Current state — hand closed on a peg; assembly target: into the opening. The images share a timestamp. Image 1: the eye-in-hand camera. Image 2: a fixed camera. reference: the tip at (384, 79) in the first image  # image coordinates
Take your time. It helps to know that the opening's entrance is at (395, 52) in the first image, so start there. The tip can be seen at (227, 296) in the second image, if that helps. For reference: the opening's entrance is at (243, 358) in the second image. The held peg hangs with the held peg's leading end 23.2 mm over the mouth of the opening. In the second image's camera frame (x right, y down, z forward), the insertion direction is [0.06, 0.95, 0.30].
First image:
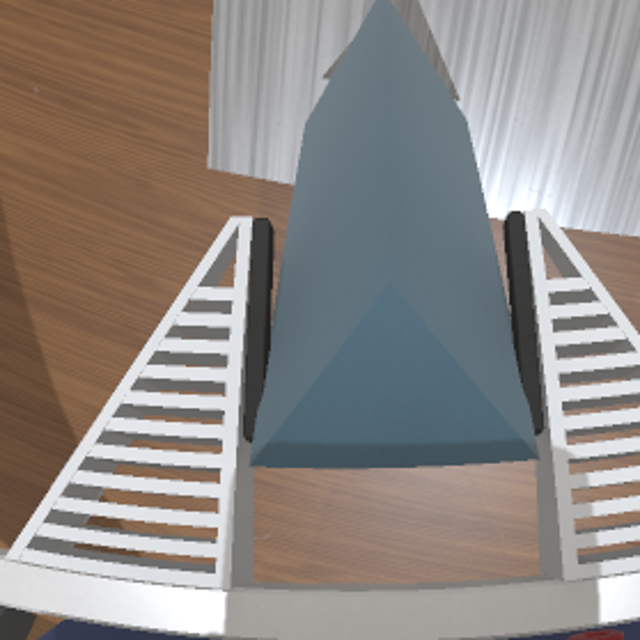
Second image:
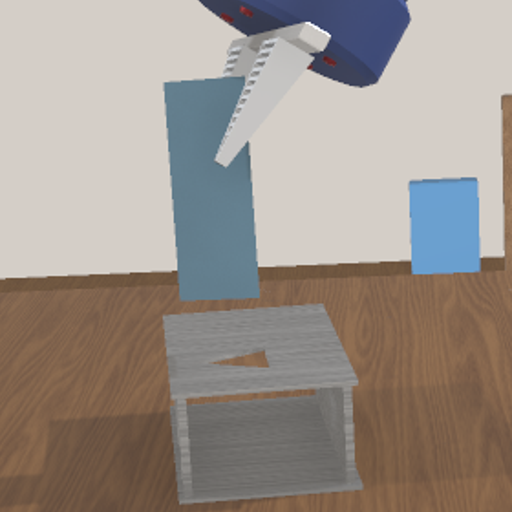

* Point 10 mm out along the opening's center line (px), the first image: (390, 71)
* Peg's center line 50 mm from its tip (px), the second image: (217, 154)
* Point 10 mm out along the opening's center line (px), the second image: (241, 331)
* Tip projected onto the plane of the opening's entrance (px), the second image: (231, 359)
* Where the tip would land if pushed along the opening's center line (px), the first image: (398, 34)
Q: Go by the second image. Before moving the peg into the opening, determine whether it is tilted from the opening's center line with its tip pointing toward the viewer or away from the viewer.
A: Toward
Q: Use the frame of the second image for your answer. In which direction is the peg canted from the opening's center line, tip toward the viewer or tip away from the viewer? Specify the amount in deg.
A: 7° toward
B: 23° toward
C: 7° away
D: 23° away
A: A
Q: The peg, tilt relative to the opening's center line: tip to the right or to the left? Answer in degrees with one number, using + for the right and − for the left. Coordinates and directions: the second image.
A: 0
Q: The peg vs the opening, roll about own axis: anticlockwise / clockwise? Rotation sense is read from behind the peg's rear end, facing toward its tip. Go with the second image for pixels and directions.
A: Anticlockwise
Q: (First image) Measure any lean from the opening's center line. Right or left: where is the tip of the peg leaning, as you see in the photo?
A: left
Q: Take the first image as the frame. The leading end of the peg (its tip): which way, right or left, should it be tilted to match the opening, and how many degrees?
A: Right, 7°
